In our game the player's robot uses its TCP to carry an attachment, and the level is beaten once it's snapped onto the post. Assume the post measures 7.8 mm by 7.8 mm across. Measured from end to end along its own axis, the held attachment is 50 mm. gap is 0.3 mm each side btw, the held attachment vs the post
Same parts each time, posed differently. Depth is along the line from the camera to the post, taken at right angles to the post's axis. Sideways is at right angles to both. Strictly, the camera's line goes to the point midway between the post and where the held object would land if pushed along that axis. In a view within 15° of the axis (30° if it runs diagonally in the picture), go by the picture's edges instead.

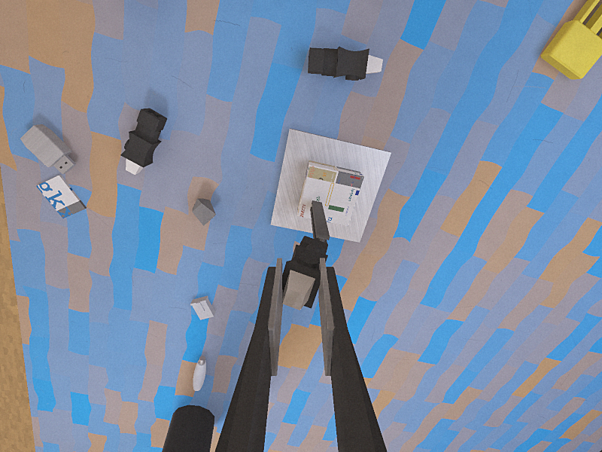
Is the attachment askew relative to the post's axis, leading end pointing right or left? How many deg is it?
right, 10°
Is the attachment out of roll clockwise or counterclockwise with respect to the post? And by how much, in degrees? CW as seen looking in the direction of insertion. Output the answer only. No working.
clockwise, 3°
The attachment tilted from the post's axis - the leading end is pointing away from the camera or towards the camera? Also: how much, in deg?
away, 9°
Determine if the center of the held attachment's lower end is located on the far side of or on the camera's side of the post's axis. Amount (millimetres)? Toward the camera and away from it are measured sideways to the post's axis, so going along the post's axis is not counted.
camera's side, 2 mm
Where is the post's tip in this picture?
(322, 242)
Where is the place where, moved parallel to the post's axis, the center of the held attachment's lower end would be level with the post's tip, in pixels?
(311, 240)

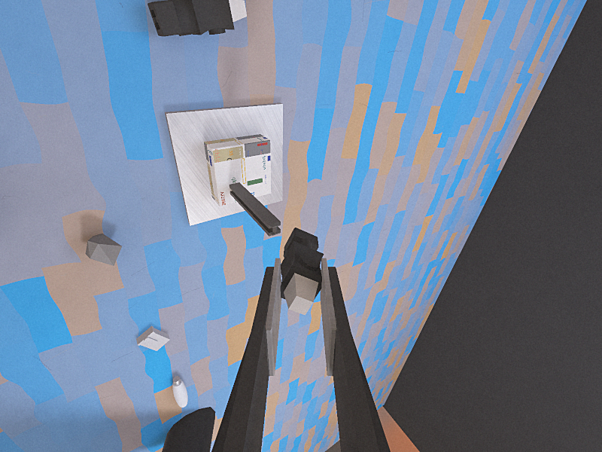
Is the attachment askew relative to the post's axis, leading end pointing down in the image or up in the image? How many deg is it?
up, 21°
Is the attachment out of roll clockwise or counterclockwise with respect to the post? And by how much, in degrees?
clockwise, 26°
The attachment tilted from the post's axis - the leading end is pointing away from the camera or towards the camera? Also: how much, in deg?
away, 28°
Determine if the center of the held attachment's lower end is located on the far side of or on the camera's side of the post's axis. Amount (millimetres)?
far side, 4 mm
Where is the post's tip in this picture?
(276, 230)
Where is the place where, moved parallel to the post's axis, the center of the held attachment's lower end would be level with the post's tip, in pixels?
(286, 228)

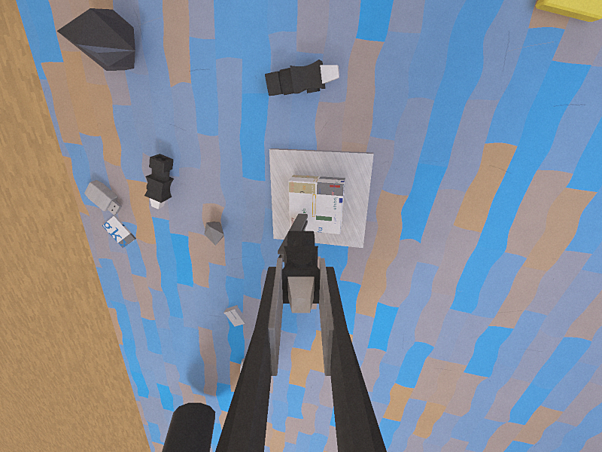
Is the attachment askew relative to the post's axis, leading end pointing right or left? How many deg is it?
left, 11°
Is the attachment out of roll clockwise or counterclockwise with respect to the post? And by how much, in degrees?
0°
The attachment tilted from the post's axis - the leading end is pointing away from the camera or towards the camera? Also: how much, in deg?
away, 5°
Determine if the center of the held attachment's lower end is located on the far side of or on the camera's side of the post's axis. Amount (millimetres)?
camera's side, 23 mm
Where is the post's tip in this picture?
(283, 258)
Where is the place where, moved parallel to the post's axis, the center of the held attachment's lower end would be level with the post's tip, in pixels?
(305, 232)

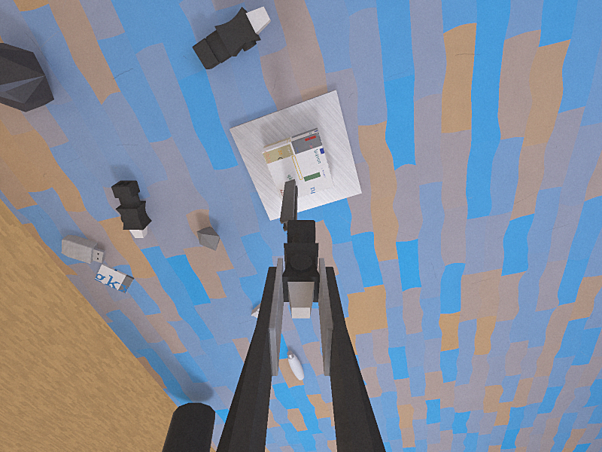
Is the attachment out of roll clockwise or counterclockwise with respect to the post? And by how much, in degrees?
clockwise, 19°
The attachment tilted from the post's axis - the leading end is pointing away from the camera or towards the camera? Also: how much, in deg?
towards, 10°
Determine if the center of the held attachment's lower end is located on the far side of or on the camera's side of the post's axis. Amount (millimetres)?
camera's side, 4 mm
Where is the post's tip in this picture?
(288, 225)
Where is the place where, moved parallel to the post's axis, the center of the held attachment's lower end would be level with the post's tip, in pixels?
(301, 220)

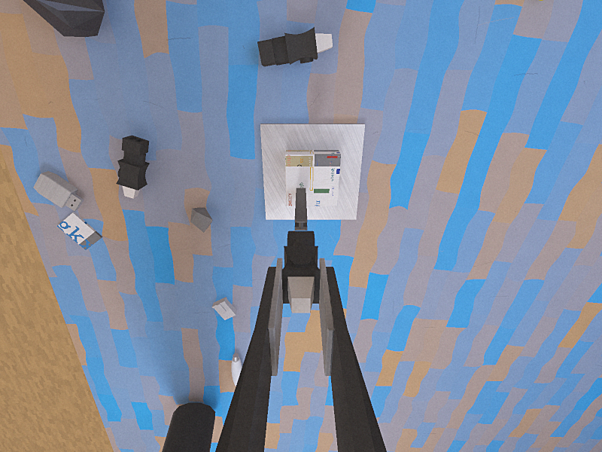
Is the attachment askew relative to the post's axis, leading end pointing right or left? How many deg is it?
0°
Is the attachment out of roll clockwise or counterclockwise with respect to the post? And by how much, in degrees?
0°
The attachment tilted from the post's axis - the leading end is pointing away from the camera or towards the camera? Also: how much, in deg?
0°
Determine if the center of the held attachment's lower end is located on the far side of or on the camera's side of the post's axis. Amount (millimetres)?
0 mm
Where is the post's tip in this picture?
(301, 225)
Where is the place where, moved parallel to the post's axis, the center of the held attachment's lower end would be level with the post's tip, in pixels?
(301, 225)

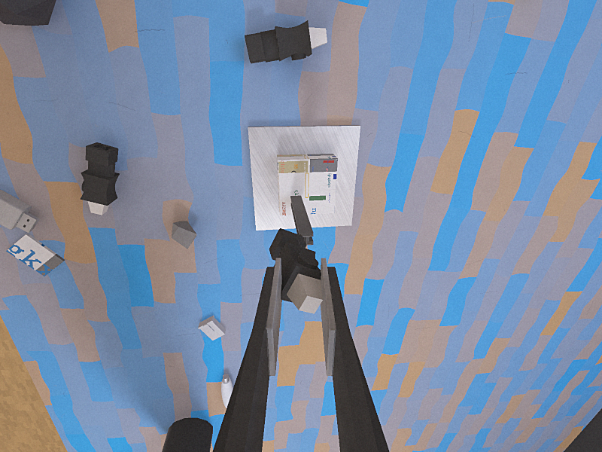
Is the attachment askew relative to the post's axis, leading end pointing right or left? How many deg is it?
left, 7°
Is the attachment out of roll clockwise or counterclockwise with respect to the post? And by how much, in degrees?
clockwise, 28°
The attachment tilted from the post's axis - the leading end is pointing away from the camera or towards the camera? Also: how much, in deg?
towards, 2°
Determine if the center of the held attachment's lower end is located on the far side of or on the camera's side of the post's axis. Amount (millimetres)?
camera's side, 2 mm
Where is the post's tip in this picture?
(306, 240)
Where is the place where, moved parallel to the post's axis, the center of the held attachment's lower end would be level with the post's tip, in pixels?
(285, 241)

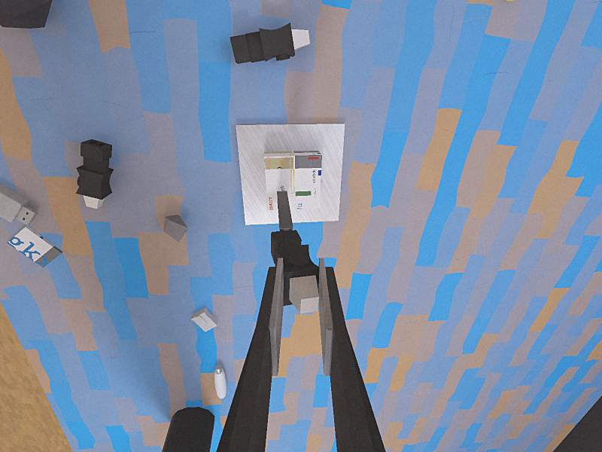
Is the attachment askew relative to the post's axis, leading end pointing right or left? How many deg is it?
left, 9°
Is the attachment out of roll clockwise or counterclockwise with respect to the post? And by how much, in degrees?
clockwise, 3°
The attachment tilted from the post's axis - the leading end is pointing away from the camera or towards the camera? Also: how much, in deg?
towards, 1°
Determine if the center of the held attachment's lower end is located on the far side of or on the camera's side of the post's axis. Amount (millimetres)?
camera's side, 1 mm
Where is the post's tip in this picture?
(286, 232)
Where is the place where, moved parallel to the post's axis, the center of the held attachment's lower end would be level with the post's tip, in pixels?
(282, 232)

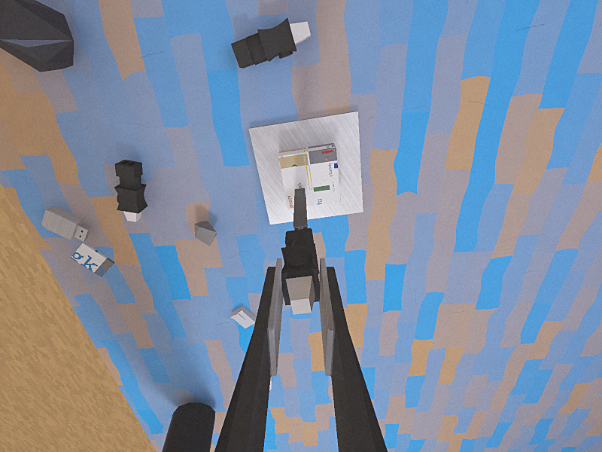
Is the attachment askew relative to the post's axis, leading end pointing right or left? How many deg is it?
0°
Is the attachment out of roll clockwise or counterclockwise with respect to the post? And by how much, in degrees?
0°
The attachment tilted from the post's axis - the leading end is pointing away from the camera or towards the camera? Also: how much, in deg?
0°
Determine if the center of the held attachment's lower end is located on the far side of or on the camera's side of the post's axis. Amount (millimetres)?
0 mm
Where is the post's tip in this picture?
(300, 231)
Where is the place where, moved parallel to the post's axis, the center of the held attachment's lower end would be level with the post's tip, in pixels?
(300, 230)
